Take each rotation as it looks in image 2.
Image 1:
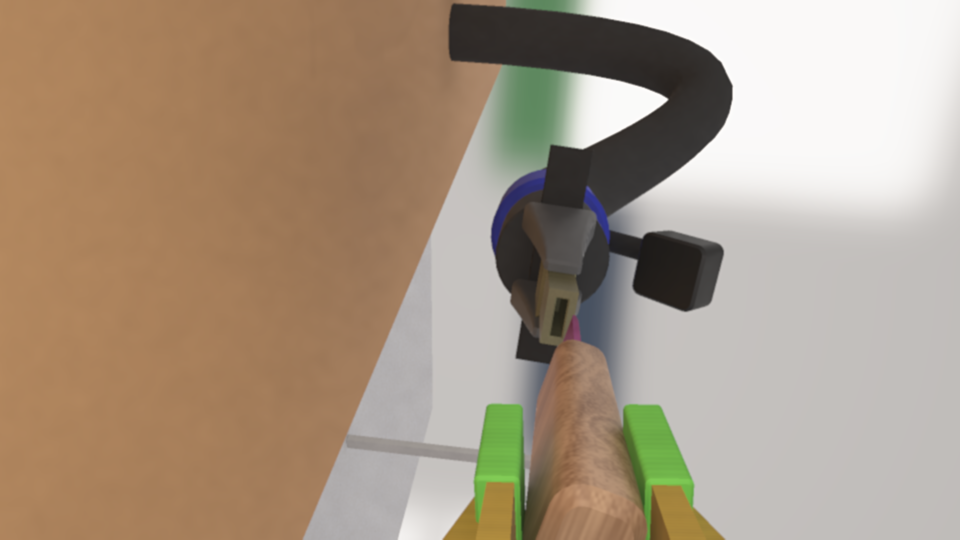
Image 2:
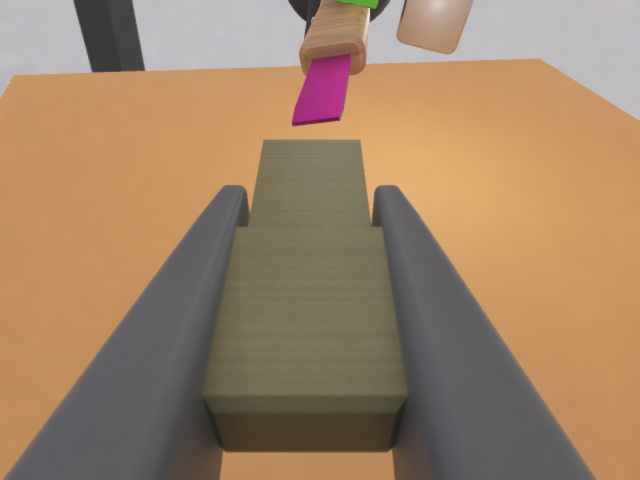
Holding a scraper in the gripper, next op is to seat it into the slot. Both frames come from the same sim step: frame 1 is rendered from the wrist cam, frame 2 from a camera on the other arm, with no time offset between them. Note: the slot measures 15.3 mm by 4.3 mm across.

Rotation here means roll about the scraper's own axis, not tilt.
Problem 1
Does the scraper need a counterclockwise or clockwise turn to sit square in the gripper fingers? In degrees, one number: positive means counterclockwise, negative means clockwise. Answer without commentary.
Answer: -21
